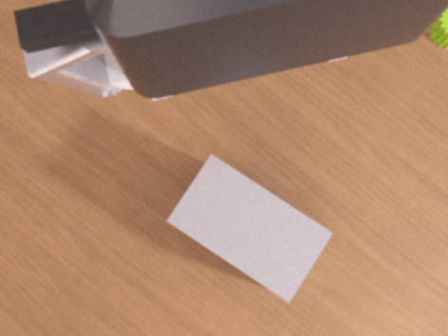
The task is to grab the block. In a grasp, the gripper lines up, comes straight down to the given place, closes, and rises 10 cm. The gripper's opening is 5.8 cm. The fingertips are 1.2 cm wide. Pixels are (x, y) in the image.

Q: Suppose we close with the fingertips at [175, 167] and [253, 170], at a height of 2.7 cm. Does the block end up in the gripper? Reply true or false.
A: false
